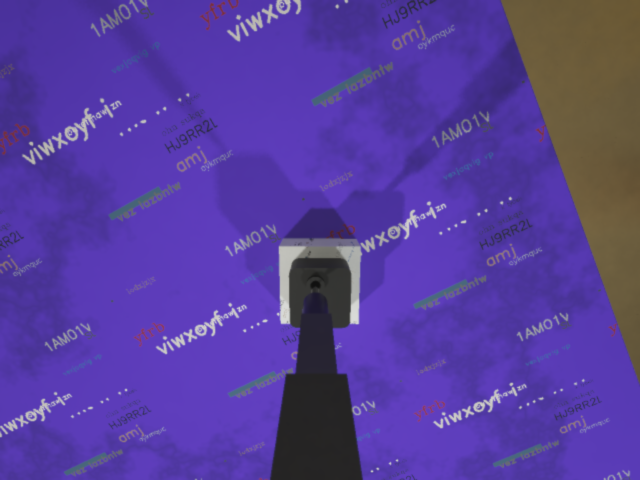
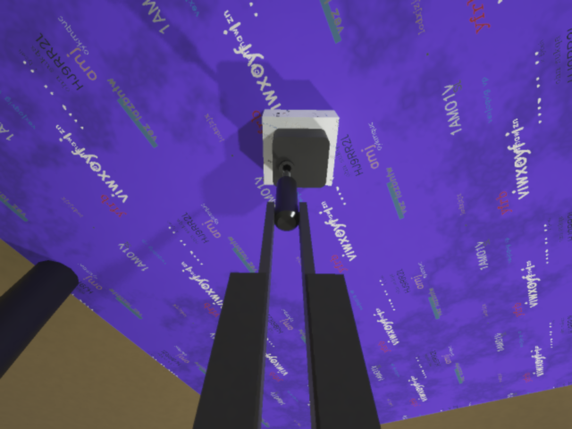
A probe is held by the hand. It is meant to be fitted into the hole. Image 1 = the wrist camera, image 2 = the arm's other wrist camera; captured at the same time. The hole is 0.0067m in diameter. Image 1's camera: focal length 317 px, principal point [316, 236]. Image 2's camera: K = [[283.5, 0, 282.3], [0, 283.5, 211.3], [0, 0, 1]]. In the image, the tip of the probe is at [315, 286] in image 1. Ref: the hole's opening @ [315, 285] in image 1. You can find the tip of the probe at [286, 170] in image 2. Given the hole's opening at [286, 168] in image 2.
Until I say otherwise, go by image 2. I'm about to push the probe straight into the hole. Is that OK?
Yes. It's lined up and straight, so slide it straight in.

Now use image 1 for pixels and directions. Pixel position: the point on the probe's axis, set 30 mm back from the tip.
[315, 305]

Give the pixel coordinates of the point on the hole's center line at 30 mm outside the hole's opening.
[315, 303]

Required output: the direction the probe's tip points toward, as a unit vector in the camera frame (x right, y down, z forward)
[0.00, -0.21, 0.98]

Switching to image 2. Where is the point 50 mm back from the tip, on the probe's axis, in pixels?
[286, 200]

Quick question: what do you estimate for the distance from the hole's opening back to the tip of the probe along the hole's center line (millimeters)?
2.7 mm

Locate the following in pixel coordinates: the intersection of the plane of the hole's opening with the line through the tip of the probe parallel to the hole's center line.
[286, 168]

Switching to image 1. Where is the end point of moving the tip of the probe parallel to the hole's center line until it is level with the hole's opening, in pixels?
[315, 285]
